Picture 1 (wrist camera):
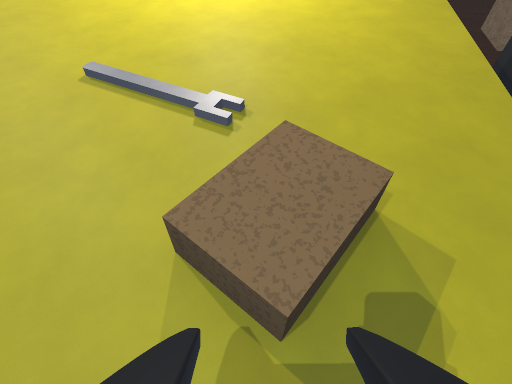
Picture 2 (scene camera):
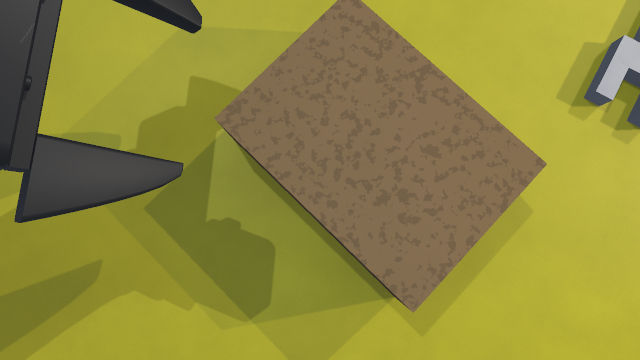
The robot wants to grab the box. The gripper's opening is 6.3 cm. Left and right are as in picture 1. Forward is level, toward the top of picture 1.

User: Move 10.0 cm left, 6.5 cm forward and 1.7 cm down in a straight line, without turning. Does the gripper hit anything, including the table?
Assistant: Yes.
